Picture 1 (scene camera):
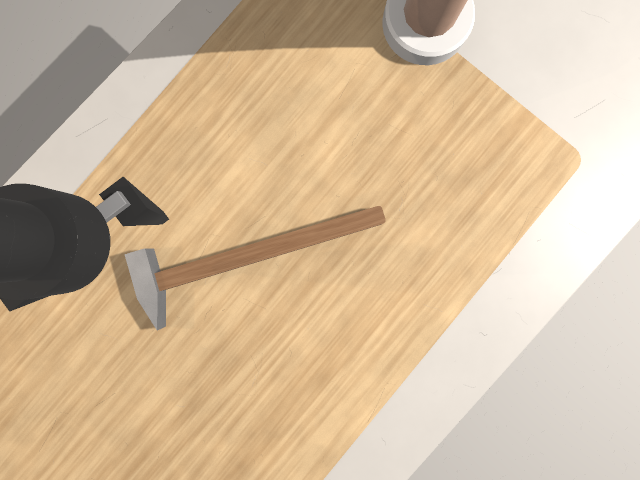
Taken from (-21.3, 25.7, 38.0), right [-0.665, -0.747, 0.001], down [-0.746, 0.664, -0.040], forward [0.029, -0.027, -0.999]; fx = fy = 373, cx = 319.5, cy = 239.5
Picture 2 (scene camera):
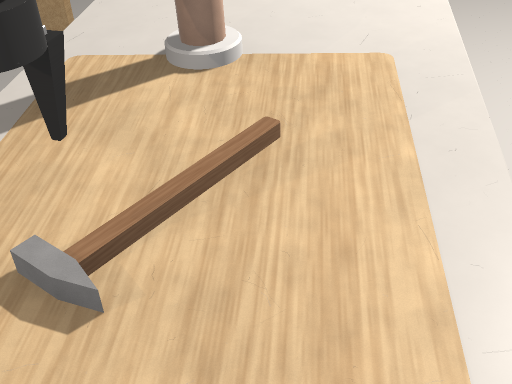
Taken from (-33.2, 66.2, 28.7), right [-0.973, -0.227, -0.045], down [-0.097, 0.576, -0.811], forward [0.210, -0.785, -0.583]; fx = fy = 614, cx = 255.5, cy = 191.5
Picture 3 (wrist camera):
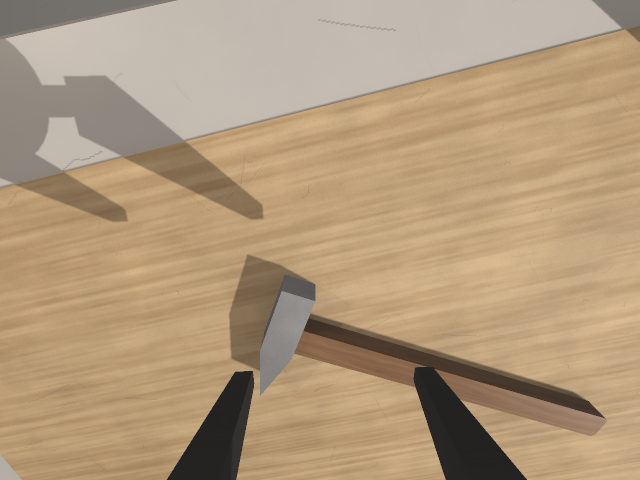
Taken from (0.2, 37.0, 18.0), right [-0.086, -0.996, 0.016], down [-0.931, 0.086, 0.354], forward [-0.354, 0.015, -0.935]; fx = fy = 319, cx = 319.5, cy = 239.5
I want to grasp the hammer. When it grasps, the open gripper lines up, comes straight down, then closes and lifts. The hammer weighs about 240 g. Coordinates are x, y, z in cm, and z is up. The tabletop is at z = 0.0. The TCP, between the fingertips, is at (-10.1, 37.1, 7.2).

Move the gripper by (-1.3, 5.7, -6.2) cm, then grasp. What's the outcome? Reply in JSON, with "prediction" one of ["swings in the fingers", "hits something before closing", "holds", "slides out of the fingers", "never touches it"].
{"prediction": "hits something before closing"}

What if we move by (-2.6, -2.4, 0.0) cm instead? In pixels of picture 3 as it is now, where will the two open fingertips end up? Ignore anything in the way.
(313, 416) and (464, 412)

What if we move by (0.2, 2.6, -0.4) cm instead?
(194, 371) and (352, 368)

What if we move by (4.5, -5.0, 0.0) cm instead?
(366, 272) and (549, 268)

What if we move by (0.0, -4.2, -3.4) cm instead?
(345, 321) and (475, 318)
